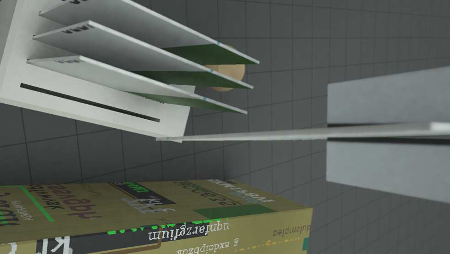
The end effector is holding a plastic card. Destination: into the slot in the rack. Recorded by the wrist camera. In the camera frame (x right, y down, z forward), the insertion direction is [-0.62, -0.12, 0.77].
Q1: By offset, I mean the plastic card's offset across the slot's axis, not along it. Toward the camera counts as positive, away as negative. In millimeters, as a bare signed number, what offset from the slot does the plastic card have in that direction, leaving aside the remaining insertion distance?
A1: -33

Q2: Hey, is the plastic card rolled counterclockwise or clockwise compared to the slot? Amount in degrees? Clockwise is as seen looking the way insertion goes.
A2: counterclockwise, 11°

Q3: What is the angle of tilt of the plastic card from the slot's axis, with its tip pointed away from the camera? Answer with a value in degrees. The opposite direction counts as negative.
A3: 9

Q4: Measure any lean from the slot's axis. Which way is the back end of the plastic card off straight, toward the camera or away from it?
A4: Toward the camera, by 9°.

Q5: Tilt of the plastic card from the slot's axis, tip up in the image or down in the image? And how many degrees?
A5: down, 8°

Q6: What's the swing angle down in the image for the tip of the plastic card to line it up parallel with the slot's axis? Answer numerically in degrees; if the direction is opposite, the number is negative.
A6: -8

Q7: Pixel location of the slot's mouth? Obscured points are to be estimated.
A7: (98, 105)

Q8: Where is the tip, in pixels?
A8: (226, 139)

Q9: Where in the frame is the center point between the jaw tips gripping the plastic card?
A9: (342, 132)

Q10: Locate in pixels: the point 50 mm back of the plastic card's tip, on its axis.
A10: (340, 135)

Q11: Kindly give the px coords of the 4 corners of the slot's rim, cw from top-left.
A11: (23, 83), (158, 118), (157, 122), (22, 87)

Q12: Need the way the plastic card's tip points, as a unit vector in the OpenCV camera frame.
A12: [-0.52, 0.04, 0.85]

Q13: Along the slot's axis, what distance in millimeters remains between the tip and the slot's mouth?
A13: 37 mm

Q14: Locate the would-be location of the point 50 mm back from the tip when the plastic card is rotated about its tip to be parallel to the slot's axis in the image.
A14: (354, 168)

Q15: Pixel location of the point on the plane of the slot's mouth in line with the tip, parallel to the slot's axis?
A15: (171, 126)
